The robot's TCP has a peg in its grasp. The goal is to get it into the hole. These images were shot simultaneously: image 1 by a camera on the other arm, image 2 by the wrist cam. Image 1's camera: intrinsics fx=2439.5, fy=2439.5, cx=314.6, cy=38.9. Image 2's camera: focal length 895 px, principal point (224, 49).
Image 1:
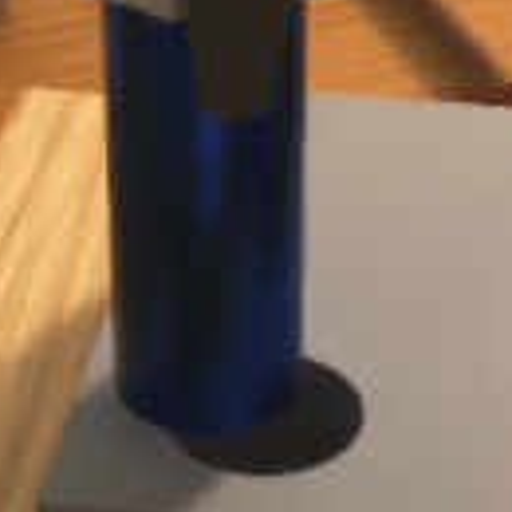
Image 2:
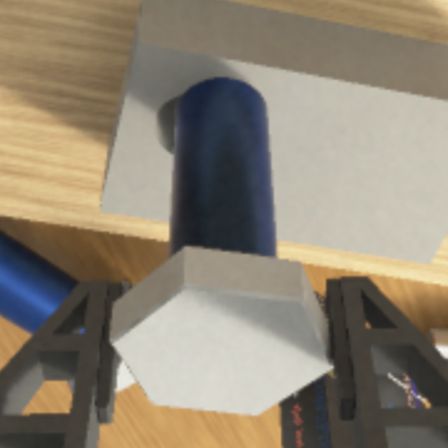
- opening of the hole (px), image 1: (263, 411)
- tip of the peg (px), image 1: (208, 375)
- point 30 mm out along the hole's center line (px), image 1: (265, 133)
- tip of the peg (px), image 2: (221, 113)
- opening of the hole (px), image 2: (201, 127)
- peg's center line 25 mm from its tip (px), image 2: (222, 210)
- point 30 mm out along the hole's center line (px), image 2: (199, 246)
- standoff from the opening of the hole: 1.4 mm
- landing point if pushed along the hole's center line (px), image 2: (221, 108)
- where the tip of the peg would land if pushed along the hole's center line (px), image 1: (208, 387)
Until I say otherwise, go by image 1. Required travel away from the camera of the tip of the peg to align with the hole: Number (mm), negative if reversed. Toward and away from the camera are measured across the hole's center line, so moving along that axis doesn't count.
-3.7
